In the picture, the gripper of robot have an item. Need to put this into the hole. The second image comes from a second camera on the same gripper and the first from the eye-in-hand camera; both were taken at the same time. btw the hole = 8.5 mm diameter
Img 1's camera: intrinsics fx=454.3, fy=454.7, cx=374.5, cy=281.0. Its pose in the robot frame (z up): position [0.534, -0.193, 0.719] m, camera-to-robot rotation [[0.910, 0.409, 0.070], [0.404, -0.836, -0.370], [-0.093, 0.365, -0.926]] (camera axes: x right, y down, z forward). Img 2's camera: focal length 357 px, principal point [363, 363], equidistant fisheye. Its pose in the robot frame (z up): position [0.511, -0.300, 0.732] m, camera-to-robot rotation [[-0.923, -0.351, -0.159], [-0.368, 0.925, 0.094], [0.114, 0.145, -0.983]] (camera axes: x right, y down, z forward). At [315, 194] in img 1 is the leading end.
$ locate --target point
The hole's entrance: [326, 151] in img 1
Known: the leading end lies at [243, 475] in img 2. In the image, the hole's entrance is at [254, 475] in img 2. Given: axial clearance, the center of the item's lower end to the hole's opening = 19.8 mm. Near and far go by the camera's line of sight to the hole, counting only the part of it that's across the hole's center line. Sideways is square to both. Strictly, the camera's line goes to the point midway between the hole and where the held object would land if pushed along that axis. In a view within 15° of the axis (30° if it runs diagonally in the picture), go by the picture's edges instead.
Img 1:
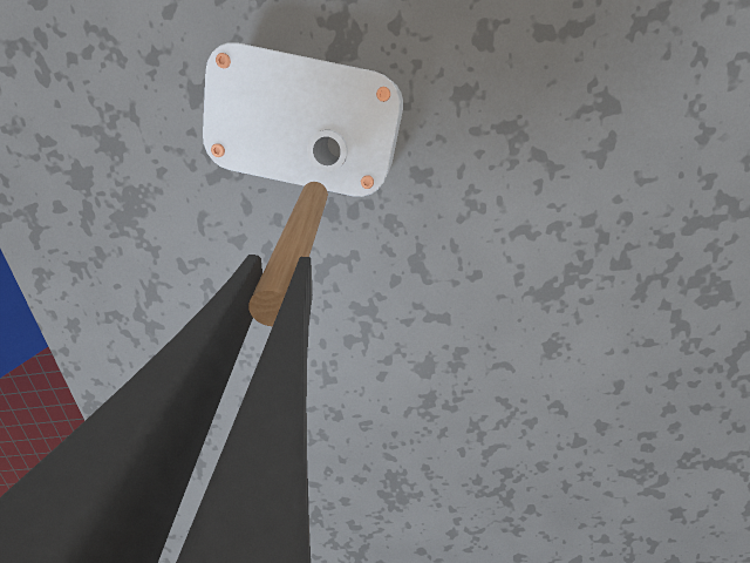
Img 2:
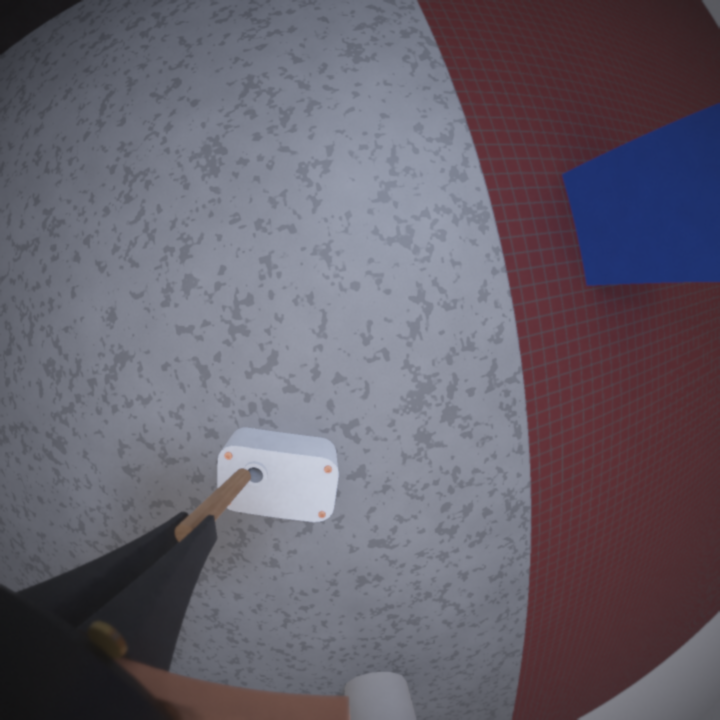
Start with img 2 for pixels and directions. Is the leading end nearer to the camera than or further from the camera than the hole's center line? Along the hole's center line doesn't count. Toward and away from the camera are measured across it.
Nearer
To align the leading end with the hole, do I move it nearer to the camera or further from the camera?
Further
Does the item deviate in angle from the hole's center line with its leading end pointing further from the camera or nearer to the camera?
Further
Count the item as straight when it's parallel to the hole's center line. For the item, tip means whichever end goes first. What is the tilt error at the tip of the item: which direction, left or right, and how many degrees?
Right, 8°
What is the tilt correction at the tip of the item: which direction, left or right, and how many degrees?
Left, 8°
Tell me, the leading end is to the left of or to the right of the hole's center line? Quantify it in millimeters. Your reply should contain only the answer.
Left, 4.6 mm
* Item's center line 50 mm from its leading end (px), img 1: [277, 289]
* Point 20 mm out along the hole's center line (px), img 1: [312, 158]
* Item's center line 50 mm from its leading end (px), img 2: [194, 526]
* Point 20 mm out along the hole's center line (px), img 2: [246, 495]
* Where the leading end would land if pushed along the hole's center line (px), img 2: [251, 457]
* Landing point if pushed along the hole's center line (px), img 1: [328, 182]
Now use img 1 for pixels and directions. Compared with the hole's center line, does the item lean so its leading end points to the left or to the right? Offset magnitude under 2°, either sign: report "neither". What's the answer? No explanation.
Left
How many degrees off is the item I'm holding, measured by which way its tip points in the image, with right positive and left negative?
-4°
